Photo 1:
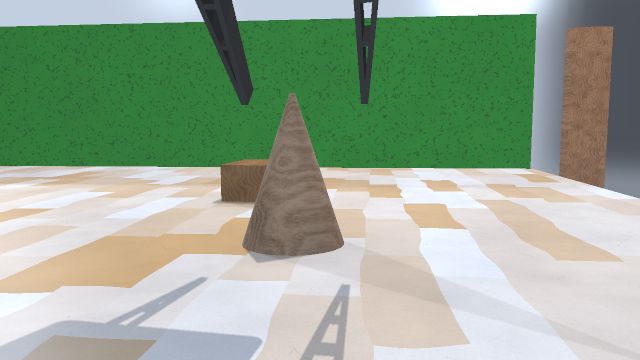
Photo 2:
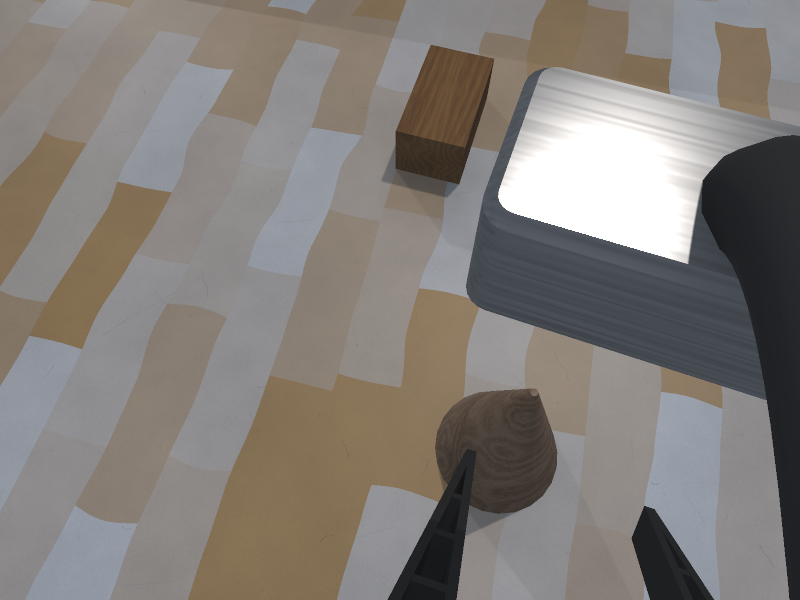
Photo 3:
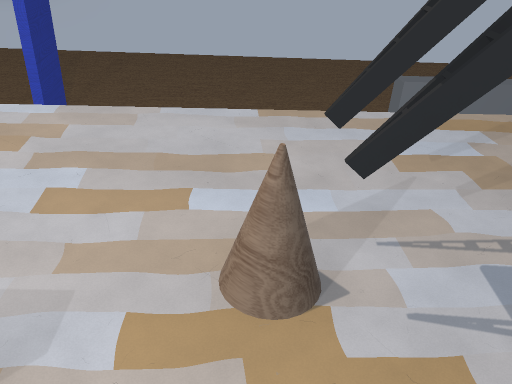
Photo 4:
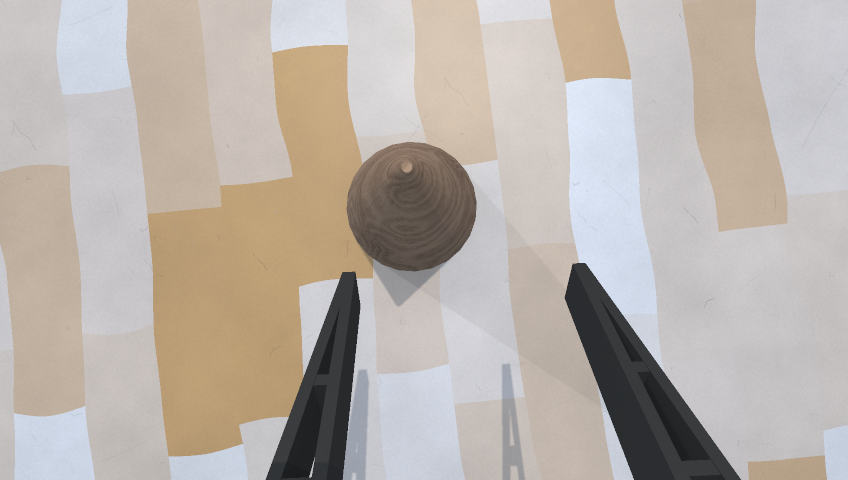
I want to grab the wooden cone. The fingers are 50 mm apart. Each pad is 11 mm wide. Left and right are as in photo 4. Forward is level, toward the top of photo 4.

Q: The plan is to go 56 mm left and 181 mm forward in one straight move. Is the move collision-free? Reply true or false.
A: true
